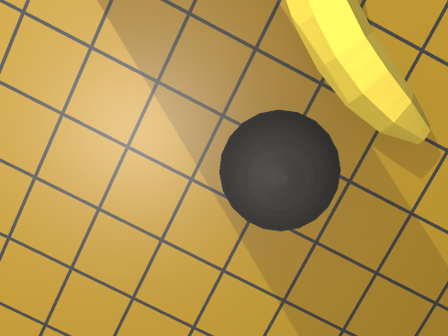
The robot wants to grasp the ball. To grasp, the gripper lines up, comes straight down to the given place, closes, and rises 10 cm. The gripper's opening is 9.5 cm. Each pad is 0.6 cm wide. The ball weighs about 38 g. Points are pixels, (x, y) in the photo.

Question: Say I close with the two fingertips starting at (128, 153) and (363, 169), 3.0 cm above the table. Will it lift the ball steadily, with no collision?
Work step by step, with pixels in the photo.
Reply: Way in: clear.
The fingers overlap it by 1.9 cm from their tips.
Width at the pads: 4.7 cm
Once gripped, the pads press on it about 10° from head-on.
Weight: about 38 g
Center of mass: (279, 171), 0.4 cm horizontally from the middle of where it's gripped
The pads can hold that.
Answer: Yes
